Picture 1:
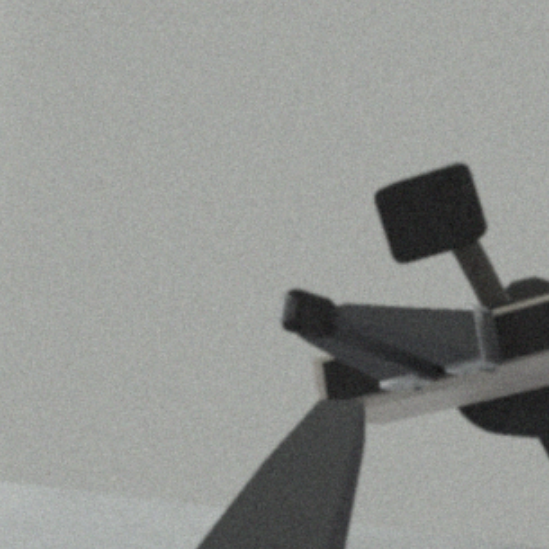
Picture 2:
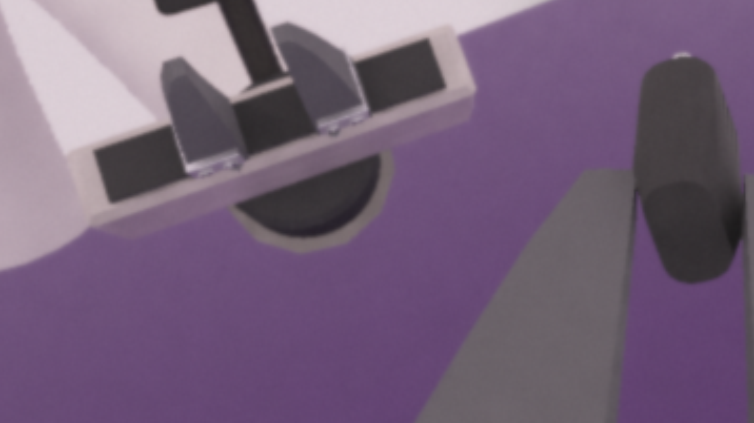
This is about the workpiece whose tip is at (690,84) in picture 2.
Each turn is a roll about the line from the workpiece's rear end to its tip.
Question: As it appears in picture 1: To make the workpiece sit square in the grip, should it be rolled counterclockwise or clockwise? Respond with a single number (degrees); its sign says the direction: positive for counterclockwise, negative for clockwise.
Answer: 19

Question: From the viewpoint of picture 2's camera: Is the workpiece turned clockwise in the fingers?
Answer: No
